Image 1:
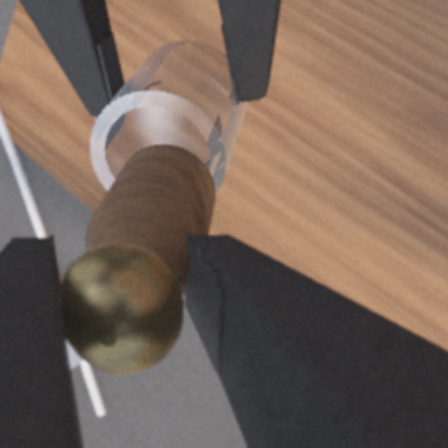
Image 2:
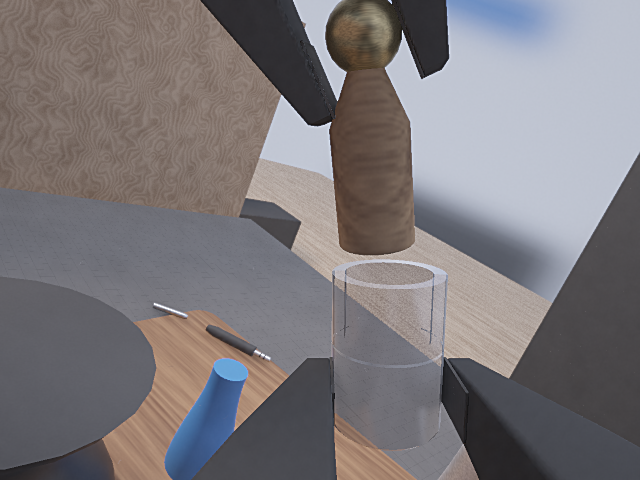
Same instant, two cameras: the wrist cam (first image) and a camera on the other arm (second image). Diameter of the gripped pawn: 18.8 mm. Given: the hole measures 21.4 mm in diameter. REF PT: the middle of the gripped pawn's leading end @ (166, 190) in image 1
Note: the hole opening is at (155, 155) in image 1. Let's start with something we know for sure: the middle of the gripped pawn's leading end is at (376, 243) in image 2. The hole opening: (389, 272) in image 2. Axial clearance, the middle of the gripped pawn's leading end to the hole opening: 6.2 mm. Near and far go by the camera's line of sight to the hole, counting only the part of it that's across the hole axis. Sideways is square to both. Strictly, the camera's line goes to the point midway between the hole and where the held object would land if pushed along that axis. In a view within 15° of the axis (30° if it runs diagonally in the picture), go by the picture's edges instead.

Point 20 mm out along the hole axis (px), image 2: (391, 189)
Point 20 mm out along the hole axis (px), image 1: (131, 200)
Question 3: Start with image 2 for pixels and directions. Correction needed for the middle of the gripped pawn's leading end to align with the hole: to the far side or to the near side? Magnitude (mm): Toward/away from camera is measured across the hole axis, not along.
4.4 mm to the near side
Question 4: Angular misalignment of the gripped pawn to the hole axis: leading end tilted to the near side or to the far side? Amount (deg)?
7° to the far side
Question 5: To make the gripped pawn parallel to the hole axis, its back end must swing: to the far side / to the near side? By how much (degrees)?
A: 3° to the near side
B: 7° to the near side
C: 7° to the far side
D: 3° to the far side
C
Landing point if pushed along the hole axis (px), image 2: (376, 267)
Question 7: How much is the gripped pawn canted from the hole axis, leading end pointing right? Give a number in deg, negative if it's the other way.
5
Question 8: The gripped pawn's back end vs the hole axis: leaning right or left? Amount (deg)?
5° left
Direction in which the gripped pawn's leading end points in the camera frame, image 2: [0.10, 0.95, 0.29]
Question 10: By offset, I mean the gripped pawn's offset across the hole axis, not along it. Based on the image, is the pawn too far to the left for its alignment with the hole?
Yes
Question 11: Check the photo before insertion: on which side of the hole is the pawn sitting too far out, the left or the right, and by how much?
The left, 3.1 mm
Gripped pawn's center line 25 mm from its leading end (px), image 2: (370, 142)
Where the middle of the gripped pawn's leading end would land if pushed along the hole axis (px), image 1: (172, 176)
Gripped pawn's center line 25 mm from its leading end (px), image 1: (146, 240)
